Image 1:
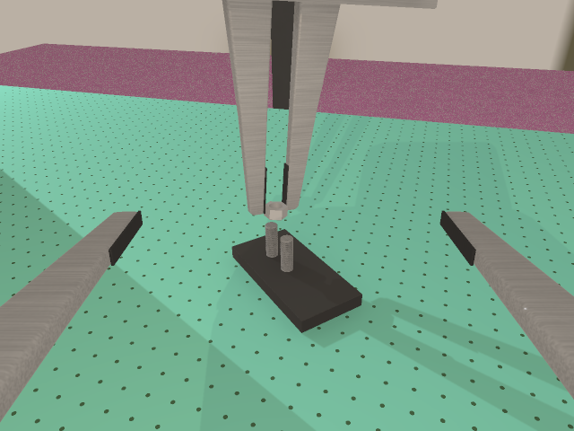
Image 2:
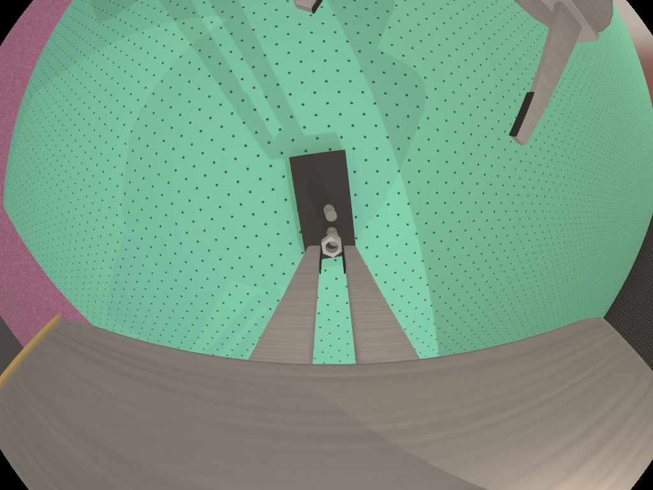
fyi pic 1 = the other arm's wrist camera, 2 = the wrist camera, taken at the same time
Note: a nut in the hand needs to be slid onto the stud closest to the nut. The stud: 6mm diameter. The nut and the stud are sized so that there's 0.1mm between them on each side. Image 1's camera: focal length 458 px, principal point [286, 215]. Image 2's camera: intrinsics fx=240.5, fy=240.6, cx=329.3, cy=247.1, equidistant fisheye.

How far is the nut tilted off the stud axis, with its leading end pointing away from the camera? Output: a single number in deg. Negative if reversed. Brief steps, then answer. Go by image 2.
Leading end at [331, 243]
10 mm back along its center line: [331, 251]
If it were straight, that would be at [333, 250]
The difference has a component of 0.2 px further from the camera
At about 1.95 px/mm, that's 0.2 / 1.95 = 0.1 mm
Its back end leans asin(0.1 / 10) = 1° that way, so its leading end points nearer to the camera
Answer: -1
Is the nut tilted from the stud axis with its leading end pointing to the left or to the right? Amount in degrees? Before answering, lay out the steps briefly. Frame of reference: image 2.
Leading end at [331, 243]
10 mm back along its center line: [331, 251]
If it were straight, that would be at [333, 250]
The difference has a component of 2.0 px to the left
At about 2.12 px/mm, that's 2.0 / 2.12 = 0.9 mm
Its back end leans asin(0.9 / 10) = 5° that way, so its leading end points to the right
Answer: 5° right
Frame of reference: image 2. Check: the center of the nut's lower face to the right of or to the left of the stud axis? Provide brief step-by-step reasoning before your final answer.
Leading end at [331, 243], stud at [334, 241]
Gap along the axis ≈ 4.7 mm
Pushed straight on, it lands at [330, 240]
Its miss has a component of 3.3 px to the left
Scale that way ≈ 1.89 px/mm
Offset = 3.3 / 1.89 = 1.7 mm
Answer: Left
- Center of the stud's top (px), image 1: [271, 224]
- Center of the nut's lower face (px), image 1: [275, 215]
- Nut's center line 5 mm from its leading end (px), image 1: [275, 206]
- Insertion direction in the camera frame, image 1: [0.01, 0.87, 0.50]
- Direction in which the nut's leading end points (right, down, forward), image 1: [-0.06, 0.90, 0.44]
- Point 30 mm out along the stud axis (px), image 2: [342, 265]
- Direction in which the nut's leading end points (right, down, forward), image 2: [0.00, -0.40, 0.92]
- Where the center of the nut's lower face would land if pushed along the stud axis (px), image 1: [275, 224]
